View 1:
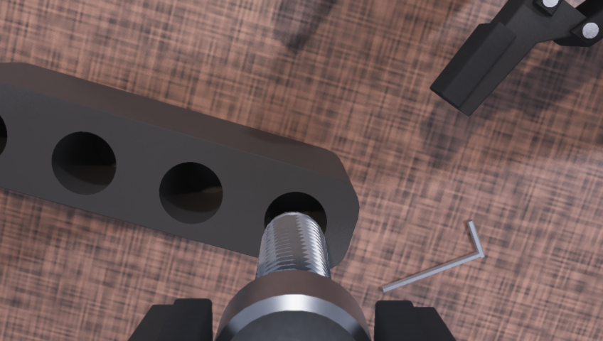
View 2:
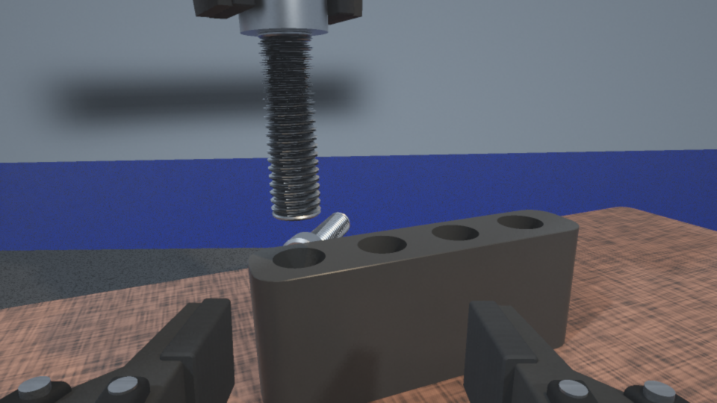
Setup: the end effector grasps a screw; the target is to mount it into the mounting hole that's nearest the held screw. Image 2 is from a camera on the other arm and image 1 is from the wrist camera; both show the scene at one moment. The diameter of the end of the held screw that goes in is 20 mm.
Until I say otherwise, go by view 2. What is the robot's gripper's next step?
Shift the screw 1 mm toward the viewer. Then push it straight in.
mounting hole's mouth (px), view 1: (295, 222)
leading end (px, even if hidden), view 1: (293, 241)
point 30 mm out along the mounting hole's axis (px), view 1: (295, 250)
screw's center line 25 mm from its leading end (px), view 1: (293, 269)
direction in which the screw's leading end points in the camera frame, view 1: [-0.01, -0.19, 0.98]
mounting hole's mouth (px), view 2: (299, 257)
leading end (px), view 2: (296, 214)
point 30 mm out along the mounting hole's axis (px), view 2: (294, 186)
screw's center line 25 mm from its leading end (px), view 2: (292, 151)
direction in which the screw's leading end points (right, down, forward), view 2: [0.02, 0.96, 0.28]
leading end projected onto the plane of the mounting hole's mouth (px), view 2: (299, 256)
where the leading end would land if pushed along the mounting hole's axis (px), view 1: (293, 225)
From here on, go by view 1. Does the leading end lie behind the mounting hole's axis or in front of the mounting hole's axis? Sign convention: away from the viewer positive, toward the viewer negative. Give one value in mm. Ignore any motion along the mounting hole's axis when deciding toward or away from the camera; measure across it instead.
1
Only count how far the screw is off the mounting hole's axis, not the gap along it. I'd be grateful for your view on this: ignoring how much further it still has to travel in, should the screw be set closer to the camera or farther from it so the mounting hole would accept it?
closer
